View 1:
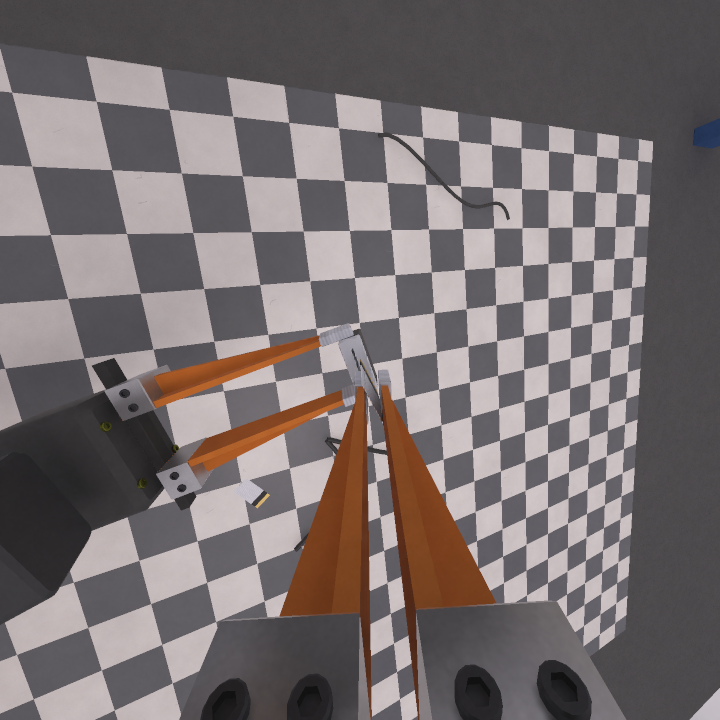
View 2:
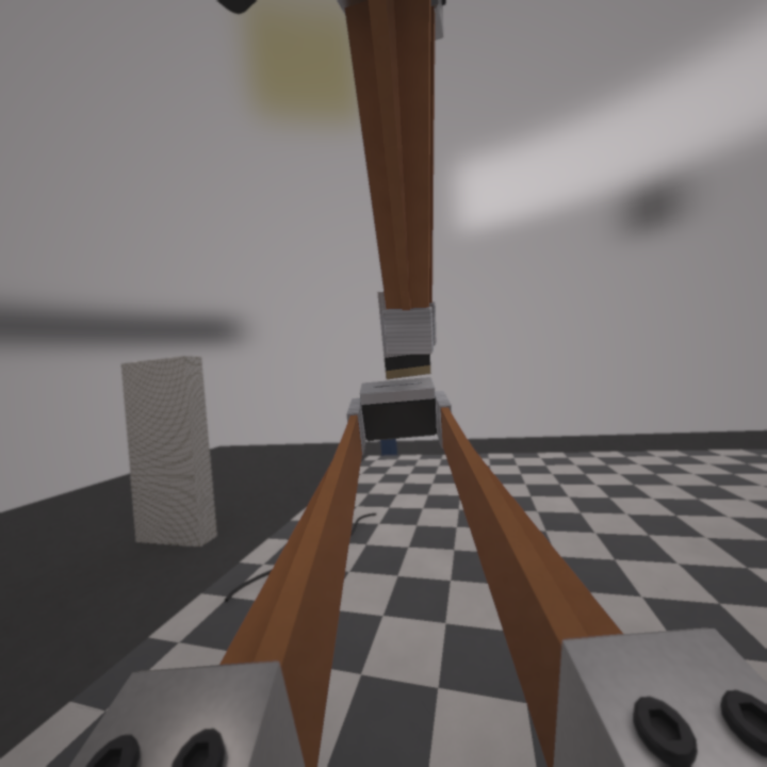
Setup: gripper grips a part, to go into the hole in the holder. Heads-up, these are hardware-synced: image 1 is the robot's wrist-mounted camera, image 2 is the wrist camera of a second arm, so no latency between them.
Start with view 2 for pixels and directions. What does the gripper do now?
Tilt the part's tail end 2.1 deg to the near side, pivoting on its tip. Roll it 7.2 deg clockwise, as seen from its tail end. Move the part 5.4 mm left and 3.9 mm to the near side. Then slide it straight in.
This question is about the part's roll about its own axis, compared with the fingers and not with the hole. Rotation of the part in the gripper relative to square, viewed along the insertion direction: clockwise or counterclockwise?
Counterclockwise
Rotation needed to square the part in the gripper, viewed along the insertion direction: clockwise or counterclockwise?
Clockwise
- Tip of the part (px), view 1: (368, 375)
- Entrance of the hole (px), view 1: (358, 367)
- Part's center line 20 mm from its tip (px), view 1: (371, 389)
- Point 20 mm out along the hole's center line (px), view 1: (357, 380)
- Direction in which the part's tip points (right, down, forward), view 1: [-0.04, -0.24, 0.97]
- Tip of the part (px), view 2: (408, 376)
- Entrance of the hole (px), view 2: (396, 384)
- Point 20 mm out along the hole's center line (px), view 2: (392, 339)
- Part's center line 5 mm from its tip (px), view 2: (407, 365)
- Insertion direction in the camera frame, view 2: [0.09, 0.92, 0.37]
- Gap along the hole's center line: 1.7 mm
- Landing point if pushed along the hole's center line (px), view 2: (409, 380)
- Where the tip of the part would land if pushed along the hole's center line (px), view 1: (368, 374)
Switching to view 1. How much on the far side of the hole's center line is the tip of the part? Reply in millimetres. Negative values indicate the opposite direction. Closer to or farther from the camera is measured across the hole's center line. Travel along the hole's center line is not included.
3.9
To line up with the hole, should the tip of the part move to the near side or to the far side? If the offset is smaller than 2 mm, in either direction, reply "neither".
Near side
